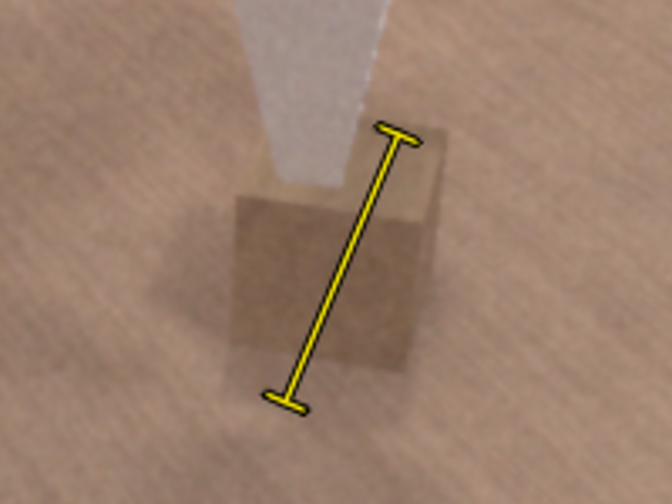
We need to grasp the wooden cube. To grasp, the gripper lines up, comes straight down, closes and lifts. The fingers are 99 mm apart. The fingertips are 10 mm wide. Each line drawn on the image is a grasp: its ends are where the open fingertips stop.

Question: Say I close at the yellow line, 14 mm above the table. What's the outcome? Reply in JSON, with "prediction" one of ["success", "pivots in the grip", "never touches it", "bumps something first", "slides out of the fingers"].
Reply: {"prediction": "success"}
